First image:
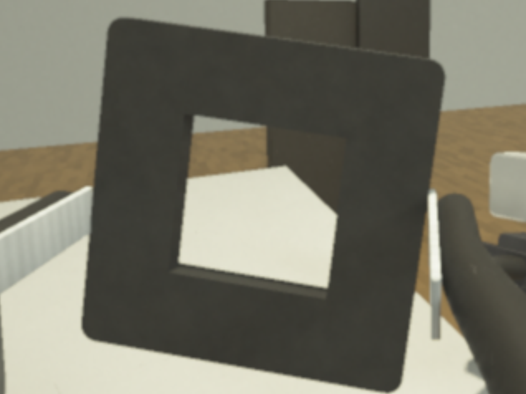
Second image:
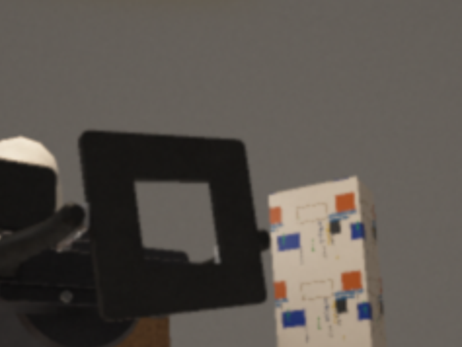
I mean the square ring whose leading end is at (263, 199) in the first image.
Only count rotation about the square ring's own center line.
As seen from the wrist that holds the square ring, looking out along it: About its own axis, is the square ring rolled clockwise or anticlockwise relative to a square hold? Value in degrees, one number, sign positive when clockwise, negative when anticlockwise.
8.0

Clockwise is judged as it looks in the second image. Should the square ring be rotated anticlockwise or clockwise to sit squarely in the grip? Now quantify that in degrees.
Clockwise, 8.0°
